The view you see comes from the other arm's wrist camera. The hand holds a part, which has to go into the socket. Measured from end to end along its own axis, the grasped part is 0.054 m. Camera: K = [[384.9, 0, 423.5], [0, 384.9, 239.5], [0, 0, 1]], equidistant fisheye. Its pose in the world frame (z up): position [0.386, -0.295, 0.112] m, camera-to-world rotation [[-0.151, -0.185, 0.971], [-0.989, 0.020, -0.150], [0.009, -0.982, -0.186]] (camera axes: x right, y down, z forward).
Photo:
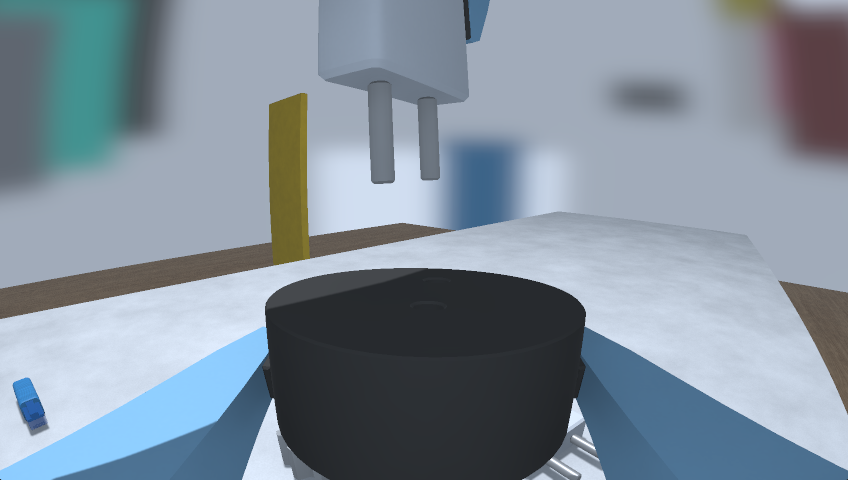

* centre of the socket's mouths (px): [433, 291]
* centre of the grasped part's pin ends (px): [409, 181]
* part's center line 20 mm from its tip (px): [405, 84]
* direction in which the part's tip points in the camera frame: [0.04, 0.99, 0.17]
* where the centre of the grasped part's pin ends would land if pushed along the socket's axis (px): [407, 276]
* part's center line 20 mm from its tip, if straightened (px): [411, 86]

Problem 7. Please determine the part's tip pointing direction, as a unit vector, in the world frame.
[-0.03, -0.05, -1.00]

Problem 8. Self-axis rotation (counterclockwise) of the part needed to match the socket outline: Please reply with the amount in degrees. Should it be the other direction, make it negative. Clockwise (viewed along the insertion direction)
22.0

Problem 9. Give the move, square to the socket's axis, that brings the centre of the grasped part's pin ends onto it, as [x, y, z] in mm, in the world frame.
[-12.6, -3.1, 0.9]

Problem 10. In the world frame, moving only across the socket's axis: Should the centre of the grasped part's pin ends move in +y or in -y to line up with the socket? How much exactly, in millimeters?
3.1 mm -y

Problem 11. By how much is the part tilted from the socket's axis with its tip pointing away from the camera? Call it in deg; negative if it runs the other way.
3.6

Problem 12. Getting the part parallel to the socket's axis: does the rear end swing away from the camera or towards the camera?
away

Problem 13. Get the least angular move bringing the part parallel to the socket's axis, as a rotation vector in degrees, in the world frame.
[4, 3, 0]

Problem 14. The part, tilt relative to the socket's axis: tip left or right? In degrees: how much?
3.6° right

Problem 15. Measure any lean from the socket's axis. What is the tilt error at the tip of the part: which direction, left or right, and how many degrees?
Right, 3.6°

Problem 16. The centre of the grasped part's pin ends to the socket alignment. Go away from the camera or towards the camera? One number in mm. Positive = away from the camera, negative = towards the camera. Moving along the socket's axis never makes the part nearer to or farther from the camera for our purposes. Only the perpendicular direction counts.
-12.0
